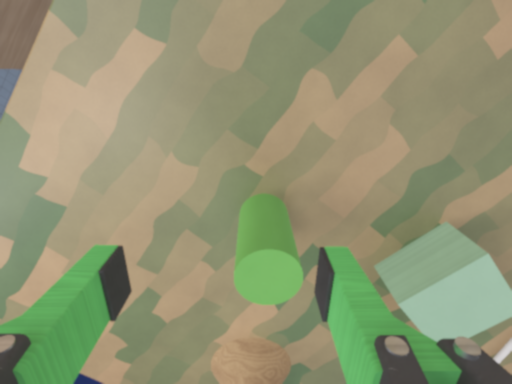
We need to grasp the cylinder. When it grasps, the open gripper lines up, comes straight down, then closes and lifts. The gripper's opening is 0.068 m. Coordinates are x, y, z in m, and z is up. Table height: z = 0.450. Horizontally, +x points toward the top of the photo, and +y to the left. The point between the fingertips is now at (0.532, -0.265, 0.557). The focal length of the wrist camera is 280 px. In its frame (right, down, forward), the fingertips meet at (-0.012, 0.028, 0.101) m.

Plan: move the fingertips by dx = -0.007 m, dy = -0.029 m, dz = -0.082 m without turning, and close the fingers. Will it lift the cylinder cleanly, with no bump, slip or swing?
No.
